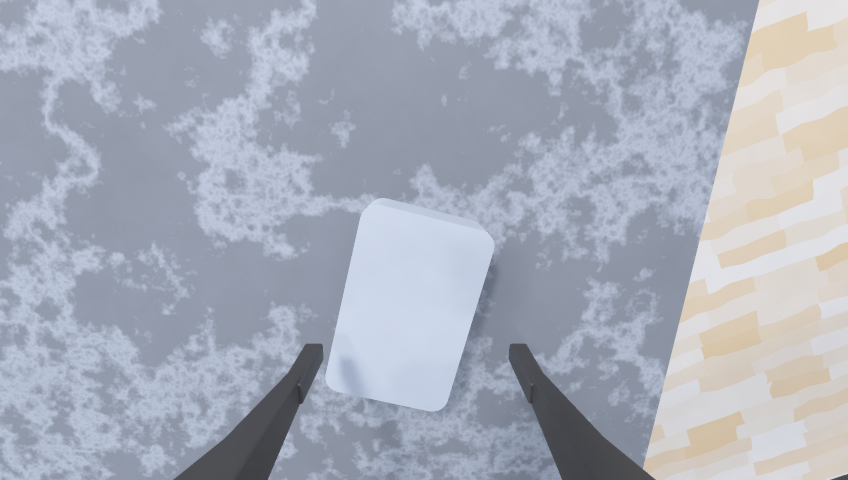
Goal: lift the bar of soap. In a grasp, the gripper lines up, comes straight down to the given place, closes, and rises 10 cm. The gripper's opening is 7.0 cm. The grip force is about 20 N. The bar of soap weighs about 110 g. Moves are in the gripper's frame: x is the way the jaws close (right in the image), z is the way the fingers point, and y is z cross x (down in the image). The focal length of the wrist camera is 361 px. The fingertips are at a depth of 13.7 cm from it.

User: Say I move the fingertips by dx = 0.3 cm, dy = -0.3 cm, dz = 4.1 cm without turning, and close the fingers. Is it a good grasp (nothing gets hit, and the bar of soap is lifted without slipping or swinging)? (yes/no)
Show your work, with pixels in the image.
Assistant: Open fingertips: (349, 302) and (493, 302)
Their height above the table: 0.9 cm
Way in: a finger hits the bar of soap at (337, 323).
Answer: no
